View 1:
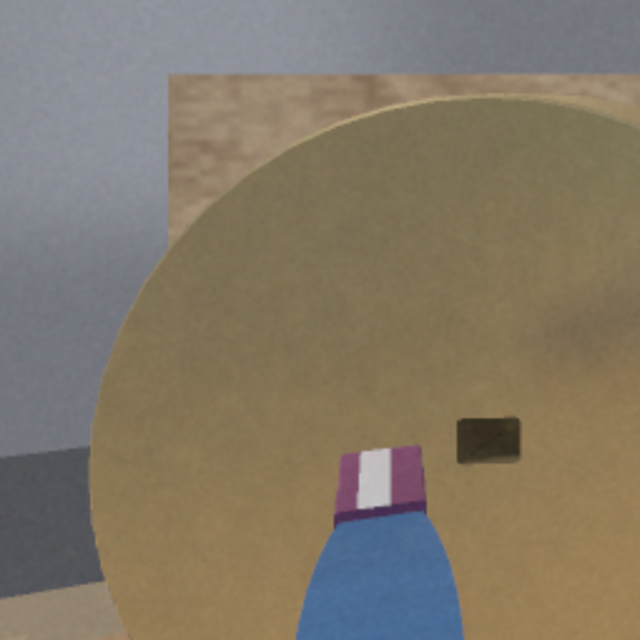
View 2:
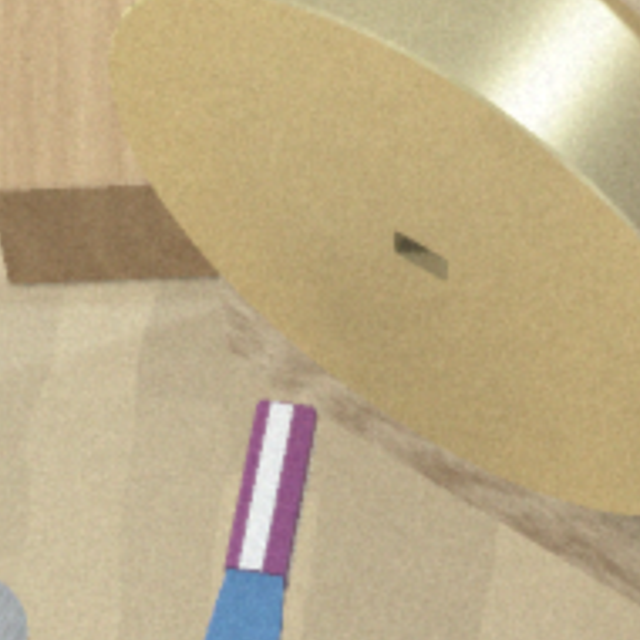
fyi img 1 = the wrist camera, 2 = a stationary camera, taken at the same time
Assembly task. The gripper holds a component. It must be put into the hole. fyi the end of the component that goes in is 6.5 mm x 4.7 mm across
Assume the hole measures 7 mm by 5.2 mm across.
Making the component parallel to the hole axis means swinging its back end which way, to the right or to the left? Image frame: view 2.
Left
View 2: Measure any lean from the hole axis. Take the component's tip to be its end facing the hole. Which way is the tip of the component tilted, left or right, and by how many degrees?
Left, 24 degrees
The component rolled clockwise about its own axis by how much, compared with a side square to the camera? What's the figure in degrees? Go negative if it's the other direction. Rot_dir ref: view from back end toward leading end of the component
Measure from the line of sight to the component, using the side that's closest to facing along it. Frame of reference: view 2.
-7
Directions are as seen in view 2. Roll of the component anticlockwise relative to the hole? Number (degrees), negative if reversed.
0
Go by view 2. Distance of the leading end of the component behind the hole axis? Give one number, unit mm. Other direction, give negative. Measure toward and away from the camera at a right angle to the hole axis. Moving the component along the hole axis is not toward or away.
-3.6
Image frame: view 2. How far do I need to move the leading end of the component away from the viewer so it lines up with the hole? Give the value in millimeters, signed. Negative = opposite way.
3.6
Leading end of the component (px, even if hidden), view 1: (381, 472)
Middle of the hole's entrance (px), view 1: (488, 440)
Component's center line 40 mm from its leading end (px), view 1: (380, 628)
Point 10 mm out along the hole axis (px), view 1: (450, 466)
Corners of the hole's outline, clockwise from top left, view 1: (456, 418), (520, 417), (520, 462), (456, 464)
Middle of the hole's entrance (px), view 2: (420, 256)
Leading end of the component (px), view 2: (288, 411)
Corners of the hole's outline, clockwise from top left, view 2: (393, 228), (447, 260), (447, 283), (394, 252)
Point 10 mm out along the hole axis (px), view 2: (369, 323)
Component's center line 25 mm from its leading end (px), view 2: (246, 628)
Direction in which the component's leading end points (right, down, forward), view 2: [0.16, -0.89, 0.43]
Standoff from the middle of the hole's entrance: 25.0 mm
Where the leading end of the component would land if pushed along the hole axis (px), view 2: (420, 239)
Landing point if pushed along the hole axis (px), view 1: (488, 407)
